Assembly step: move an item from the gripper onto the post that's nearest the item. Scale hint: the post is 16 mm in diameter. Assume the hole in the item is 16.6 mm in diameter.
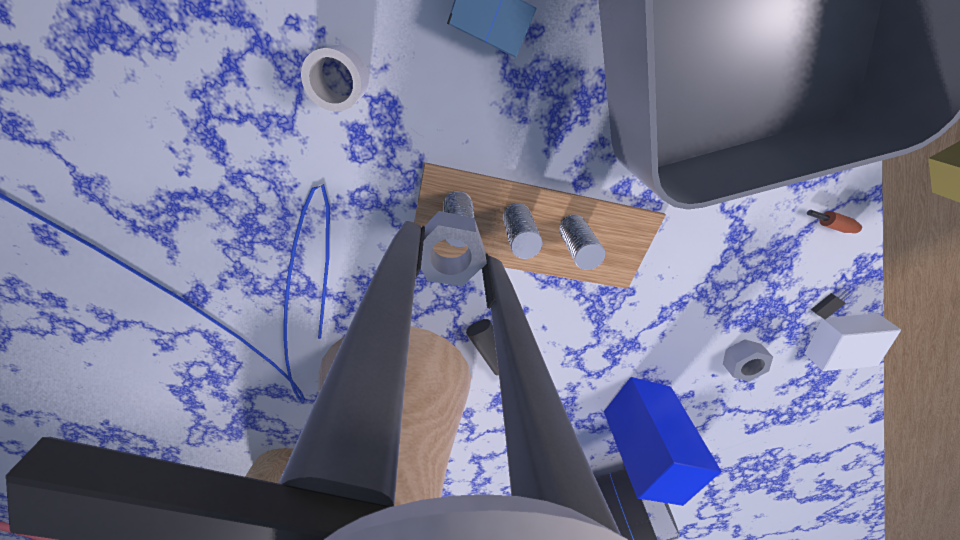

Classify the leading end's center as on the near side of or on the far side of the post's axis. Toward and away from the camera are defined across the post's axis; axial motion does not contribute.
near side
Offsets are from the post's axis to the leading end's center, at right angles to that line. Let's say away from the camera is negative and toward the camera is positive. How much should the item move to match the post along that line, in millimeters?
-5 mm
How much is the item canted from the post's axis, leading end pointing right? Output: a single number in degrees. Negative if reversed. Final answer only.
-0.3
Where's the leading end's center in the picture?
(450, 241)
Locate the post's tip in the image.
(459, 233)
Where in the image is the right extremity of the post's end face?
(474, 232)
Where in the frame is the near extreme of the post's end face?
(459, 219)
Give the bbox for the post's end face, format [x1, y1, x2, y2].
[443, 219, 474, 246]
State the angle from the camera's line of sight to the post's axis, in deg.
26.9
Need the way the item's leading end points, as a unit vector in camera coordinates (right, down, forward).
[-0.07, -0.53, 0.85]
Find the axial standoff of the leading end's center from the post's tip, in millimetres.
17
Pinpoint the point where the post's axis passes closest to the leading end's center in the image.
(460, 250)
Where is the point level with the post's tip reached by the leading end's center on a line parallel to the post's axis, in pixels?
(450, 224)
